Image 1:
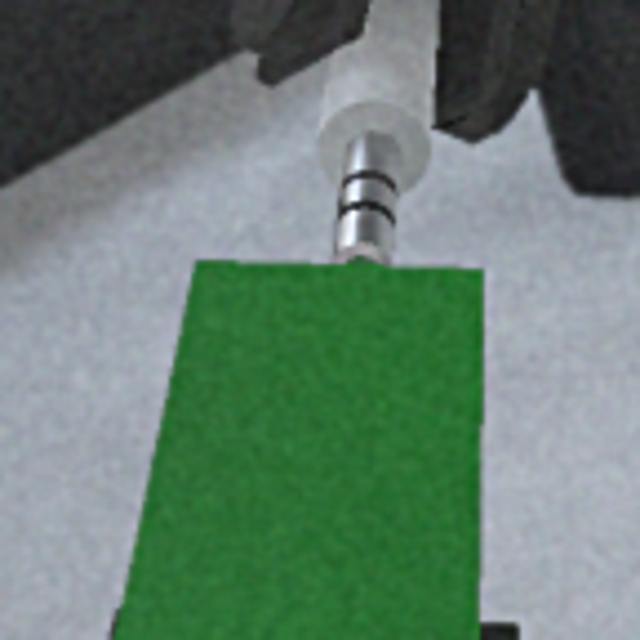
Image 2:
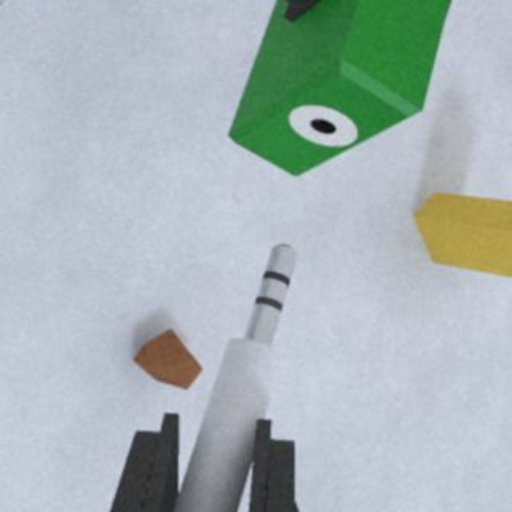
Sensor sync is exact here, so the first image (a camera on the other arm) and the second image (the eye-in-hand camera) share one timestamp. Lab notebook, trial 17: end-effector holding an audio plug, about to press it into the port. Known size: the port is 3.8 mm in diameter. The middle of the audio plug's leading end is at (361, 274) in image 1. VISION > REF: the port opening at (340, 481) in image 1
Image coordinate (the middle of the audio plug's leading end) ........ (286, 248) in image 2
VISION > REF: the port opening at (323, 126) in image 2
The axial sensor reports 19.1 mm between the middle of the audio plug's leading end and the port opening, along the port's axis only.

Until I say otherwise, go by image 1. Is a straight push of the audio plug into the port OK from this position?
Yes. It's lined up and straight, so push it straight in.
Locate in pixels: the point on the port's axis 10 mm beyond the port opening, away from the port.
(352, 365)
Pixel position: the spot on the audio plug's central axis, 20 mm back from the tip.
(378, 105)
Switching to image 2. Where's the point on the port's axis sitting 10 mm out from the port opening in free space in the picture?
(304, 188)
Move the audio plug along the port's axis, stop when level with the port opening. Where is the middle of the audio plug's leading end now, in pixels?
(323, 126)
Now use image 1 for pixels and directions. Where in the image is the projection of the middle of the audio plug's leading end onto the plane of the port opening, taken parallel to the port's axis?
(340, 481)
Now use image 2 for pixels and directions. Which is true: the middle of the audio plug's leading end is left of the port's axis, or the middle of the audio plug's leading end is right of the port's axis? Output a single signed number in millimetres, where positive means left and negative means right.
0.0
